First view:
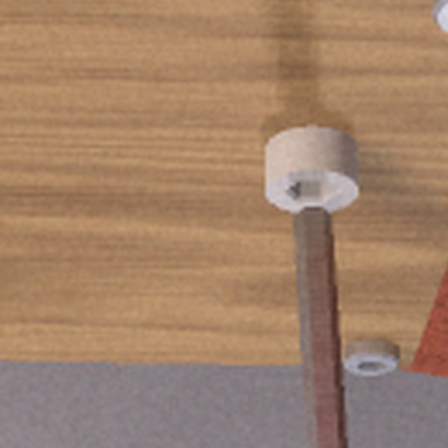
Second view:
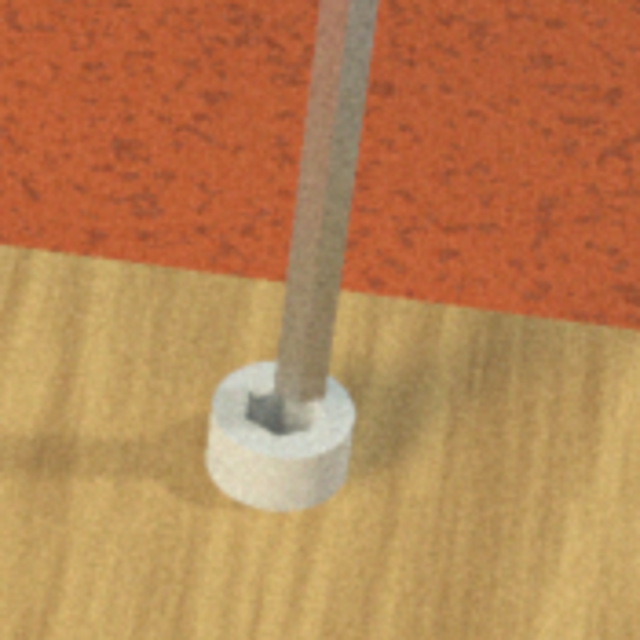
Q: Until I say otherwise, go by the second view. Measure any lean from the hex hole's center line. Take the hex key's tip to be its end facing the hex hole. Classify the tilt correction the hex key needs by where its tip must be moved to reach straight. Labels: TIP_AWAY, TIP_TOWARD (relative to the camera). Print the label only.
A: TIP_AWAY

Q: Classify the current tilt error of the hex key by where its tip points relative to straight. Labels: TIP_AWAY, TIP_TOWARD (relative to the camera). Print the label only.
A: TIP_TOWARD

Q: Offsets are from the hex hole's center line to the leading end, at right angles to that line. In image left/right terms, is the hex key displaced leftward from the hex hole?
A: No

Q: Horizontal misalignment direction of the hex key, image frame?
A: right
